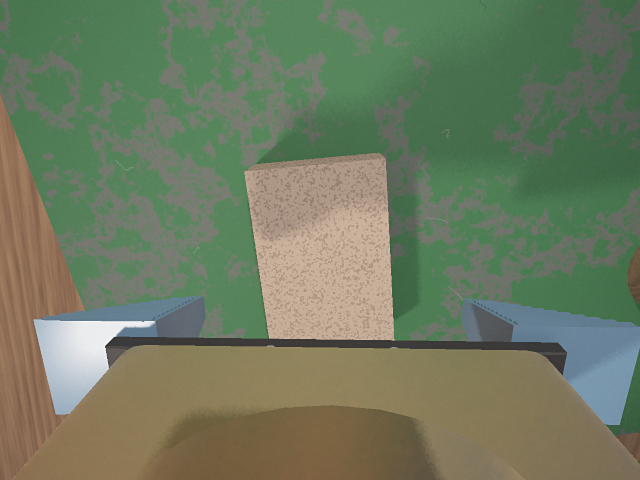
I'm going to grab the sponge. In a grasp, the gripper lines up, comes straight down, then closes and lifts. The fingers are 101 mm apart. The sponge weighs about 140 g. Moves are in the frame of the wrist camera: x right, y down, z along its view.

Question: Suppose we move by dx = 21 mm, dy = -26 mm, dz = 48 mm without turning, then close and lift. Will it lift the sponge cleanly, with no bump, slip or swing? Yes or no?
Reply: No

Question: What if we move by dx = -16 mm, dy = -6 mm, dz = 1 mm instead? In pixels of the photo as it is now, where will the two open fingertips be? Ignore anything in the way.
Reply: (164, 292) and (420, 295)

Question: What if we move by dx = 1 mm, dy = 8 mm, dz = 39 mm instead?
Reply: (229, 310) and (435, 312)
